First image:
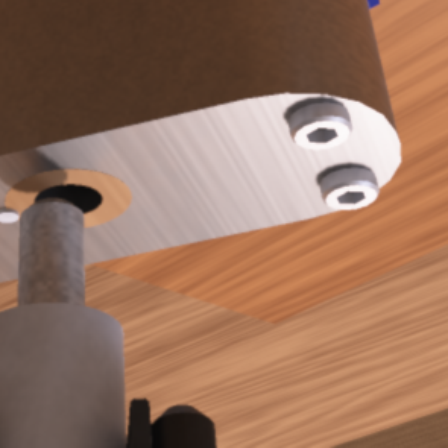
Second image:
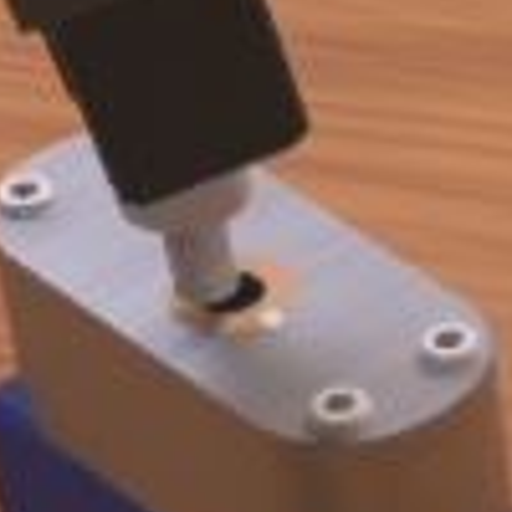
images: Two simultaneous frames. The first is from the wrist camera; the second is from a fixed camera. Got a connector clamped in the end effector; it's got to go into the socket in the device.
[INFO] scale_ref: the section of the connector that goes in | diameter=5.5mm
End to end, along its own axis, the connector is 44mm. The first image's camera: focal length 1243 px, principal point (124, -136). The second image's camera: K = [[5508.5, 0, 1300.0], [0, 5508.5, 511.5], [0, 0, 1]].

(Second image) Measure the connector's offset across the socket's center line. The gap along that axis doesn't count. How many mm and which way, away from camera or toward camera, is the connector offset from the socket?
2 mm toward the camera.

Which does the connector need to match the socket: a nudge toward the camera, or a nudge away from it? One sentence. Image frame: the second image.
It needs a nudge away from the camera.

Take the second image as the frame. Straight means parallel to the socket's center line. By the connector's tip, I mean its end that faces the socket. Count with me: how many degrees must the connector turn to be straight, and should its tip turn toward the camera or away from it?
2 degrees, toward the camera.

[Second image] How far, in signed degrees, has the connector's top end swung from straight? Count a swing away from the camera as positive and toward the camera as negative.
-2°

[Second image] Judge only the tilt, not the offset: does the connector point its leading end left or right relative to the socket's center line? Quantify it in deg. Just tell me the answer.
right, 1°
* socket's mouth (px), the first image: (68, 200)
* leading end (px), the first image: (52, 209)
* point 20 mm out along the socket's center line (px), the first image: (75, 437)
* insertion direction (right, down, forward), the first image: [-0.06, -0.74, 0.67]
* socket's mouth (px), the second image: (230, 293)
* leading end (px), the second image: (207, 291)
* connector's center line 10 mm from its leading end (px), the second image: (188, 200)
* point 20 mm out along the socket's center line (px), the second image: (196, 103)
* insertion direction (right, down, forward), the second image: [0.02, 0.77, 0.64]
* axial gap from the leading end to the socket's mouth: 2 mm
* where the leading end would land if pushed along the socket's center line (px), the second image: (211, 308)
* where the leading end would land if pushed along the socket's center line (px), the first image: (51, 189)

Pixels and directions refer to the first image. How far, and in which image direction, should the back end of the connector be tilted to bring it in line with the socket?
2° to the right

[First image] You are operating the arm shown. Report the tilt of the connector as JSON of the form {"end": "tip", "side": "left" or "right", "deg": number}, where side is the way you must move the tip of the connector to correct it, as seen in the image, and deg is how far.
{"end": "tip", "side": "left", "deg": 2}
